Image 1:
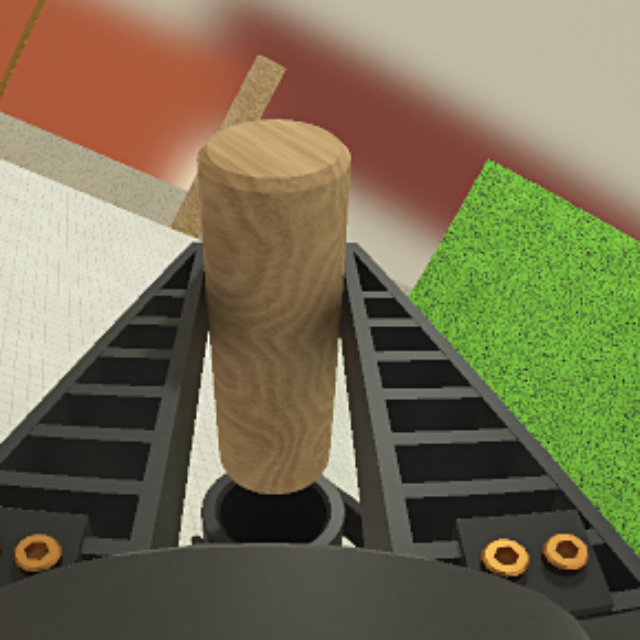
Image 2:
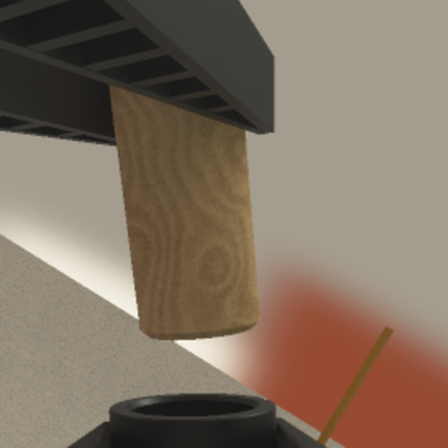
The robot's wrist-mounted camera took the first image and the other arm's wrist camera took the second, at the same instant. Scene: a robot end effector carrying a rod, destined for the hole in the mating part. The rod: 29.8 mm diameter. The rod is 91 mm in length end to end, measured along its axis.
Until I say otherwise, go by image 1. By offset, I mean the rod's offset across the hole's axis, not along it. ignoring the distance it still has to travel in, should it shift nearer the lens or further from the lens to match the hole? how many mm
nearer the lens, 3.4 mm

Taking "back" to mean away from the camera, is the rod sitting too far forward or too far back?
too far back
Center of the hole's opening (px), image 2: x=193, y=404
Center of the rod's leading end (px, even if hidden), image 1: x=274, y=454

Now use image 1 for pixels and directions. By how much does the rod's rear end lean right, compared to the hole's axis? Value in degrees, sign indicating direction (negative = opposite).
-1

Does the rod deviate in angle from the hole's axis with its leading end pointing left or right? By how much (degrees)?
Right, 1 degree

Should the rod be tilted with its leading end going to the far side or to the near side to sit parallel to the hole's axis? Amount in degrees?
Near side, 7 degrees

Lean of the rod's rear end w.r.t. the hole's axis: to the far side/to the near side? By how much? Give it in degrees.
Near side, 7 degrees
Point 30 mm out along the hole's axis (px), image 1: x=274, y=430
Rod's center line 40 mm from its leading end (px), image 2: x=183, y=160
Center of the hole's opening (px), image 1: x=273, y=508
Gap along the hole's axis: 1.81 cm
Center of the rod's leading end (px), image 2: x=201, y=330
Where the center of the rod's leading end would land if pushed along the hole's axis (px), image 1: x=274, y=499
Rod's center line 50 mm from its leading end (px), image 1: x=274, y=312
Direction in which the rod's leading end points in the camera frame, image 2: [0.08, 0.96, 0.26]
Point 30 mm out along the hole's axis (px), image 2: x=191, y=282
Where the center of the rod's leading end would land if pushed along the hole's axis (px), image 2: x=202, y=402
